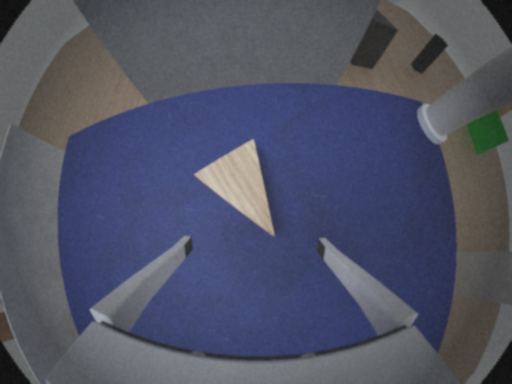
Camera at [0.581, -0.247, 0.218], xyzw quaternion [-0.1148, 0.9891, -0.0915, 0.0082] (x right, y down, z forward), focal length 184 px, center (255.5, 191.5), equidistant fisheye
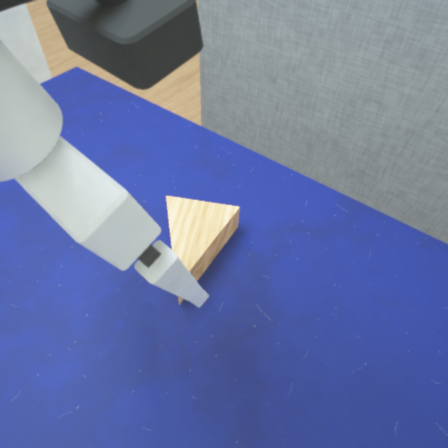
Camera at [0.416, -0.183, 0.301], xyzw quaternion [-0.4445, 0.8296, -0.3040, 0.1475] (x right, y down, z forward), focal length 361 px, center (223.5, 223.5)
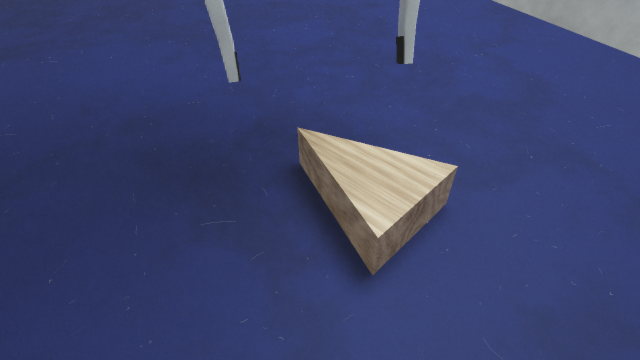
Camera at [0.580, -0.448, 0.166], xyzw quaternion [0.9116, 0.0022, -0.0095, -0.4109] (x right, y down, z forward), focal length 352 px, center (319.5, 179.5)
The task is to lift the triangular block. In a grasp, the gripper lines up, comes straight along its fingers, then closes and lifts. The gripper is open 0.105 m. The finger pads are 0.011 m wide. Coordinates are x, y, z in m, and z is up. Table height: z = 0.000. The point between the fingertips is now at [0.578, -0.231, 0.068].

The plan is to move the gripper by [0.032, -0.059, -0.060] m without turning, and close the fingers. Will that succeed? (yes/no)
yes

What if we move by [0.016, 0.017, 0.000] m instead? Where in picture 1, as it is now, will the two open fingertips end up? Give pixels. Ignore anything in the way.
[172, 255] and [295, 260]

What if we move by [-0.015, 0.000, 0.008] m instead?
[206, 248] and [336, 248]

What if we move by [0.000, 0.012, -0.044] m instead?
[203, 249] and [301, 251]

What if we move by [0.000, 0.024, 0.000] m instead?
[187, 268] and [310, 271]
